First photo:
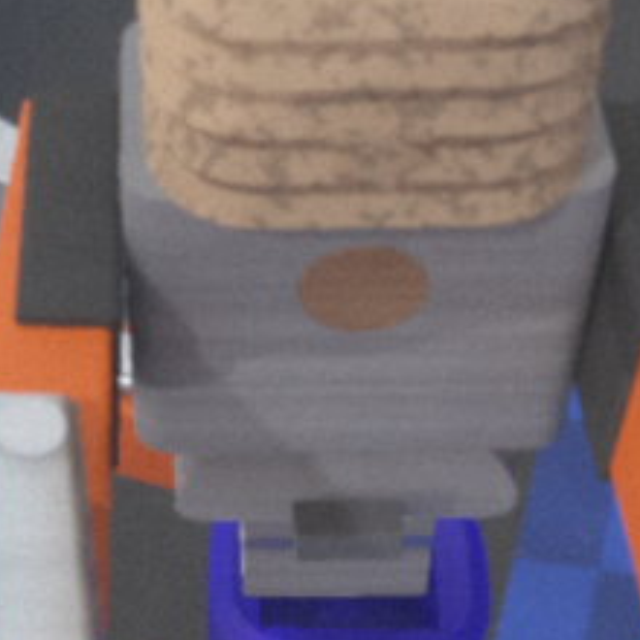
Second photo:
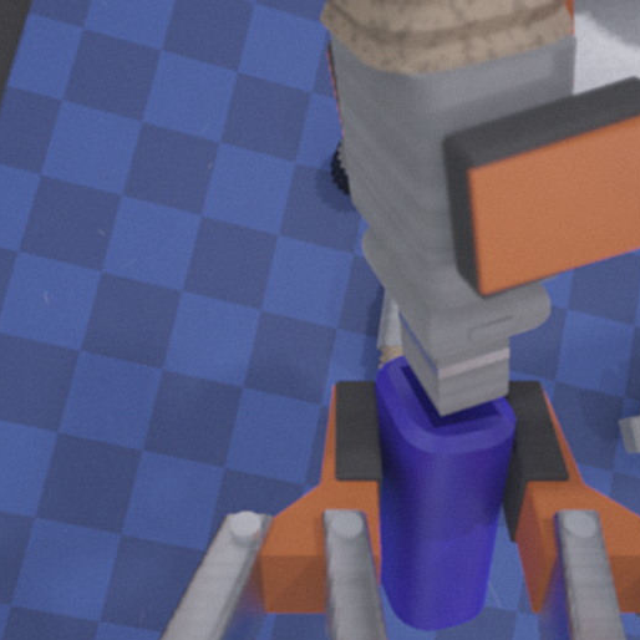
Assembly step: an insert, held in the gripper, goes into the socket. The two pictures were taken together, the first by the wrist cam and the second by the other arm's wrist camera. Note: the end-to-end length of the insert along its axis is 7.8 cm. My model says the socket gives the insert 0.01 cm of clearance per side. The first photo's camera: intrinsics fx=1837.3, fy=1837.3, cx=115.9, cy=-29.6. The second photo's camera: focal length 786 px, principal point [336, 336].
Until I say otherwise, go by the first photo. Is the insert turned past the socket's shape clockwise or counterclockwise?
counterclockwise
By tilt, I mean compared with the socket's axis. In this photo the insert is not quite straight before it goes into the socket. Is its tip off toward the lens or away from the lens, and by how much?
Toward the lens, 6.9°
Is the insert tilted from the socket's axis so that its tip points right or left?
Right
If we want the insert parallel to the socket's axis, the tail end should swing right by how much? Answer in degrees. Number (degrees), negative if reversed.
2.0
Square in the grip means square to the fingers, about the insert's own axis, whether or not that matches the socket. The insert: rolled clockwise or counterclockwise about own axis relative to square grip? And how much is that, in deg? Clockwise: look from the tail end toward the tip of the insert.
0.1° clockwise
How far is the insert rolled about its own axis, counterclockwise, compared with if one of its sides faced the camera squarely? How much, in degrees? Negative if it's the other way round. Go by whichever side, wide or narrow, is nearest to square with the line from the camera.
7.6
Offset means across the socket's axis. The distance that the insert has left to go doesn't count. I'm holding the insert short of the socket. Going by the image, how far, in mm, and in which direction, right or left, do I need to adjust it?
1.9 mm, right
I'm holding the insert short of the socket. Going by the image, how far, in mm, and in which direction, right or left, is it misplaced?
1.9 mm, left
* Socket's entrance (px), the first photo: [346, 567]
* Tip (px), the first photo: [329, 542]
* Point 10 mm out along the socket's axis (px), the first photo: [353, 520]
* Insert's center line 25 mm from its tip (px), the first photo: [339, 377]
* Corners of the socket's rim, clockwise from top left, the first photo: [257, 507], [429, 510], [440, 630], [259, 626]
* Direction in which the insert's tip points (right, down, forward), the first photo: [0.04, 0.76, 0.65]
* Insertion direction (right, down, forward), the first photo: [0.03, 0.67, 0.74]
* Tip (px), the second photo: [453, 375]
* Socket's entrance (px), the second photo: [448, 389]
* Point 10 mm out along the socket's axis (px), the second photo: [452, 343]
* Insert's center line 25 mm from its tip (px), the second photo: [447, 249]
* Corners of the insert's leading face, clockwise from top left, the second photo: [405, 356], [463, 338], [505, 394], [441, 415]
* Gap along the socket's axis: 4.8 mm
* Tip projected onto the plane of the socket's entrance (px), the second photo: [450, 396]
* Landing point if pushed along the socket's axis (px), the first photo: [326, 564]
